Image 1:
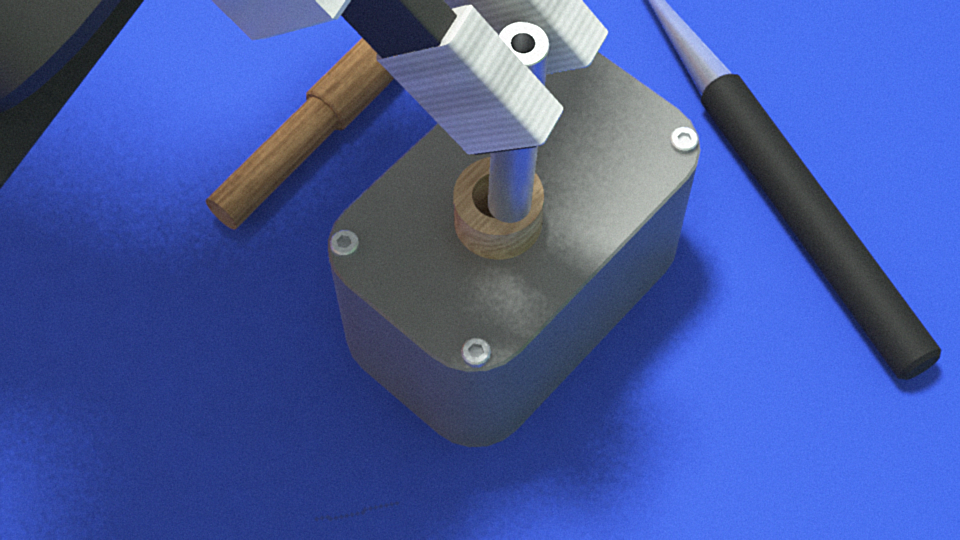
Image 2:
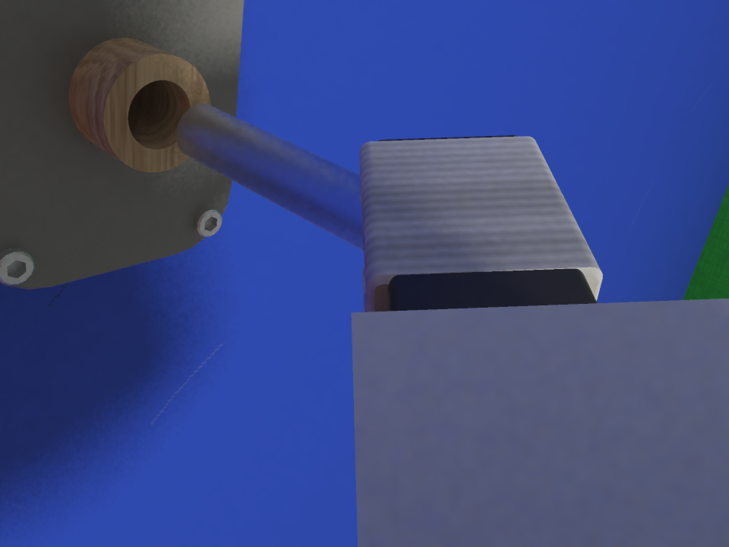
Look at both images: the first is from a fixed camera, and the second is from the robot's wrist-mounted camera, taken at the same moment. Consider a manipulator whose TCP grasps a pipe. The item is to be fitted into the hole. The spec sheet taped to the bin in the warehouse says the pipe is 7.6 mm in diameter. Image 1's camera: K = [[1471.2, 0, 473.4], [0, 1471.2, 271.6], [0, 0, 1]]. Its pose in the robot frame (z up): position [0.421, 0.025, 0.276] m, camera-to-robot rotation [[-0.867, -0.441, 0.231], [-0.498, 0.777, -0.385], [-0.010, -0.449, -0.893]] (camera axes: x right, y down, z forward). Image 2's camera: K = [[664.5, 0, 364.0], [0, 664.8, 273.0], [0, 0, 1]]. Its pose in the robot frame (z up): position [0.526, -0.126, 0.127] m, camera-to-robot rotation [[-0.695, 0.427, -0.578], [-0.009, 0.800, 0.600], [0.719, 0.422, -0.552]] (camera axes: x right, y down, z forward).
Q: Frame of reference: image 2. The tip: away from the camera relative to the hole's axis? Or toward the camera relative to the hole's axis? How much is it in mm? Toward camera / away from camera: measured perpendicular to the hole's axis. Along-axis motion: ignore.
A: away, 4.1 mm
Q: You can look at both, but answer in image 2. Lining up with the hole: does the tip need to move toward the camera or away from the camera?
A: toward
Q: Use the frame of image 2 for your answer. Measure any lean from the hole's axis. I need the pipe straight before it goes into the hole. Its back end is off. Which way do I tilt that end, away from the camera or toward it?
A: Toward the camera.
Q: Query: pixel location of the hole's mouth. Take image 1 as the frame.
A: [498, 195]
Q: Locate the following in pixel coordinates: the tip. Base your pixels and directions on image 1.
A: [509, 203]
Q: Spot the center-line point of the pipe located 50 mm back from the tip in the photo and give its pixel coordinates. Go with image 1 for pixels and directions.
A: [522, 44]
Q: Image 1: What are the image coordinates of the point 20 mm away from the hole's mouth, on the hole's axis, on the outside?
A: [499, 135]
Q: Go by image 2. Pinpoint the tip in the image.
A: [199, 131]
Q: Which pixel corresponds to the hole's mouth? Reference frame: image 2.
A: [160, 115]
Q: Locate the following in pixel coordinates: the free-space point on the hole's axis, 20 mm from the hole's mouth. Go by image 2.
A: [253, 164]
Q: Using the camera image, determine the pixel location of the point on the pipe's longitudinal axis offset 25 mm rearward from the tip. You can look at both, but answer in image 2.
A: [331, 197]
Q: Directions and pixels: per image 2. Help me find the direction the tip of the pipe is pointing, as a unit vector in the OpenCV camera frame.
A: [-0.75, -0.42, 0.52]
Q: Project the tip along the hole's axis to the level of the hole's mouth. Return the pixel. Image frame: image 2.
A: [184, 123]
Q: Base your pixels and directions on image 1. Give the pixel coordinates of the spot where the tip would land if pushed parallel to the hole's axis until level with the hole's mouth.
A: [509, 213]
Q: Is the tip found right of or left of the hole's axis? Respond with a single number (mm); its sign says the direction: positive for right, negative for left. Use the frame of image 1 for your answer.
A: 2.0
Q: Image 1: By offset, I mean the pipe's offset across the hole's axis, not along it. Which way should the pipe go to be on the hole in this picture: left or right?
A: left
